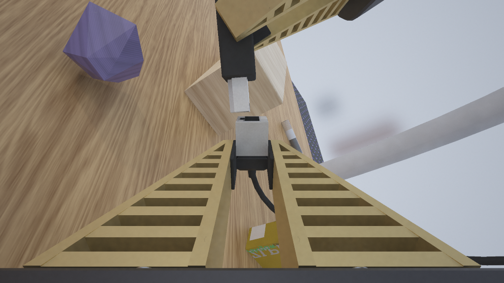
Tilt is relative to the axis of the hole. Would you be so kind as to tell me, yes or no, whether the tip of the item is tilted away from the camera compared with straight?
No

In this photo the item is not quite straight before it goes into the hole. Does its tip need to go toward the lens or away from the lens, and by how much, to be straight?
Away from the lens, 10°

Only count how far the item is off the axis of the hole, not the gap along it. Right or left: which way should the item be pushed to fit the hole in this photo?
It should be pushed to the right.

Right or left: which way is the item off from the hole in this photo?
It's off to the left.

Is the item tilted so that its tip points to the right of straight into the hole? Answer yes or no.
yes
